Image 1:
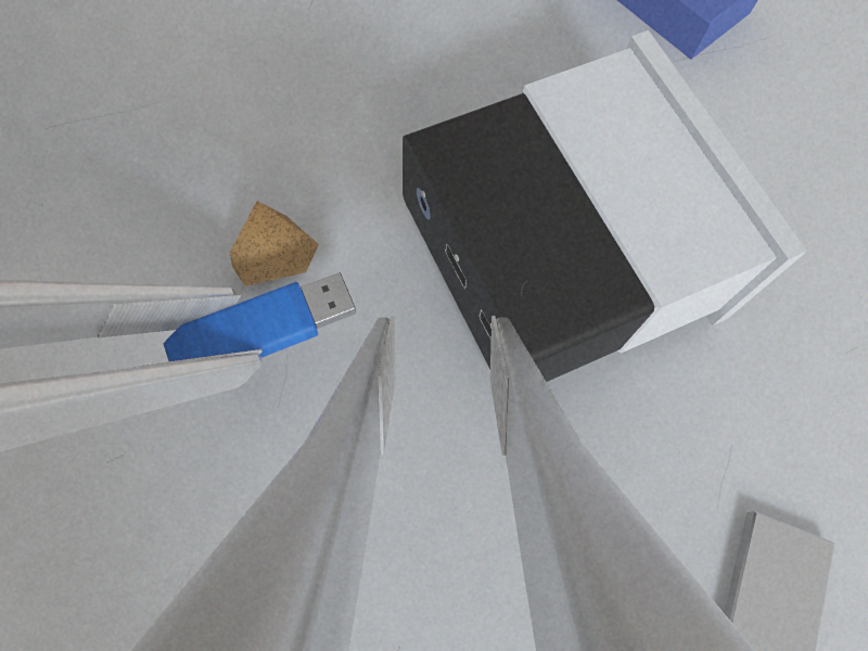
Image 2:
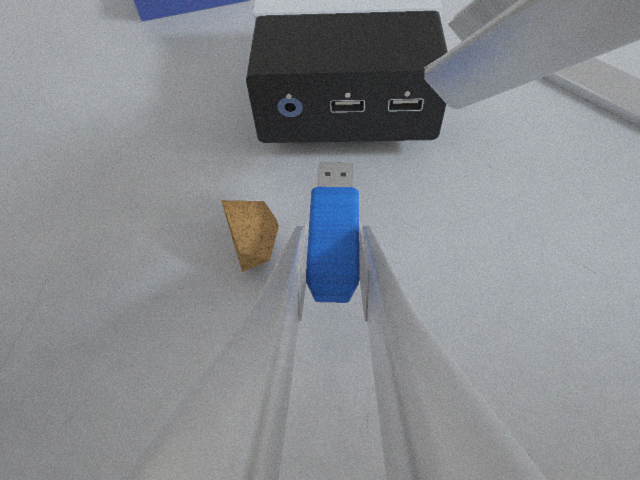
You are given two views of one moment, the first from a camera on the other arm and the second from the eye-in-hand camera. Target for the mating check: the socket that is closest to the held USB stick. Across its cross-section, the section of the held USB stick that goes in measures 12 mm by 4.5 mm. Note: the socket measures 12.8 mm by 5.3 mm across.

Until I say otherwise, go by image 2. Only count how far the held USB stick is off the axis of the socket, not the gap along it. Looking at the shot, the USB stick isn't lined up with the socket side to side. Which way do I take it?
Right
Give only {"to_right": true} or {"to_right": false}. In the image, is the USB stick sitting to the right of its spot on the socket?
{"to_right": false}
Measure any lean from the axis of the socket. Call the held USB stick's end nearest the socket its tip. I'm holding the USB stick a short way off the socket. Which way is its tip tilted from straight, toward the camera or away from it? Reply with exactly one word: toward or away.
toward
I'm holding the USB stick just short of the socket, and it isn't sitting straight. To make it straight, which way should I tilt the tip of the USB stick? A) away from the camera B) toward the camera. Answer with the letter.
A
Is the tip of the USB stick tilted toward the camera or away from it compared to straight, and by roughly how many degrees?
Toward the camera, 2°
